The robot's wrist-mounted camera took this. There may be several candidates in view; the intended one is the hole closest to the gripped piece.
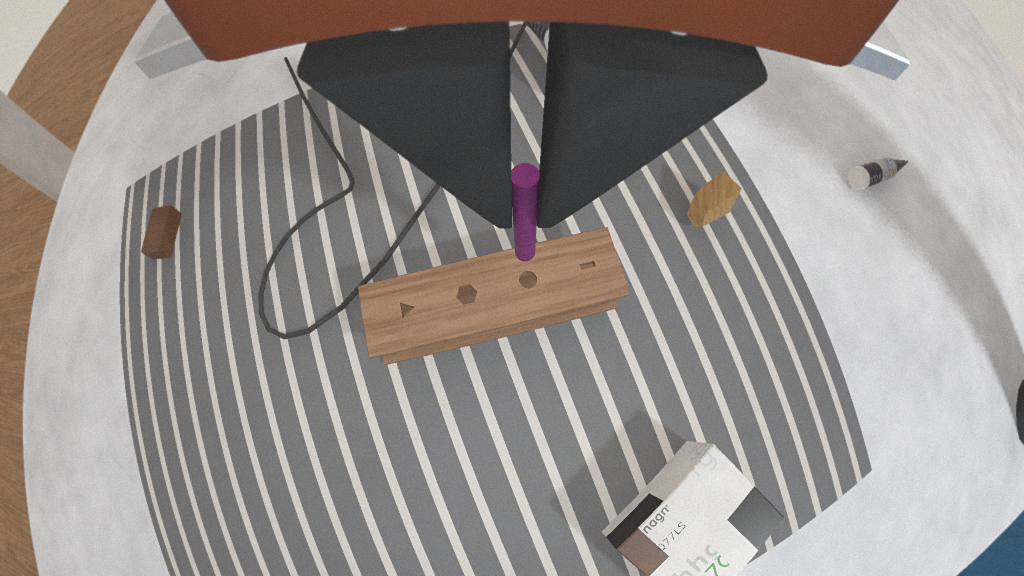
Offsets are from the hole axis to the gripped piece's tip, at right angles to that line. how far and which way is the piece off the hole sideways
2 mm left
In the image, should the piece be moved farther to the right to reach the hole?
Yes
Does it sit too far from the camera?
Yes.
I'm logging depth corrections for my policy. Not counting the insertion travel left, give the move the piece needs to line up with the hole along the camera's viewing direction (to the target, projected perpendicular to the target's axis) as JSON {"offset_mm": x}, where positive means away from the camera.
{"offset_mm": -3}
